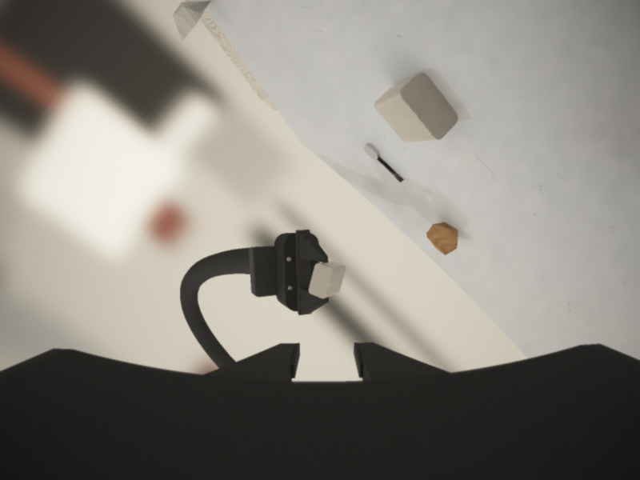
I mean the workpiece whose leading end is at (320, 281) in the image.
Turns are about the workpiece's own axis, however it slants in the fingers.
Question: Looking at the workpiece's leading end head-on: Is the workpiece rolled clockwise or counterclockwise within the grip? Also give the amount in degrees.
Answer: Clockwise, 16.4 degrees

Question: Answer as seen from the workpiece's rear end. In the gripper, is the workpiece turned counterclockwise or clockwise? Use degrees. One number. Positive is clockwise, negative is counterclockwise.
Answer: -16.4

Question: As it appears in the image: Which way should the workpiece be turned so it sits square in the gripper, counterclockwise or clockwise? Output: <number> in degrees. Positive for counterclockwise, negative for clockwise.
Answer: 16.4

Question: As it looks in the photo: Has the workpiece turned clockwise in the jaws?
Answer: Yes
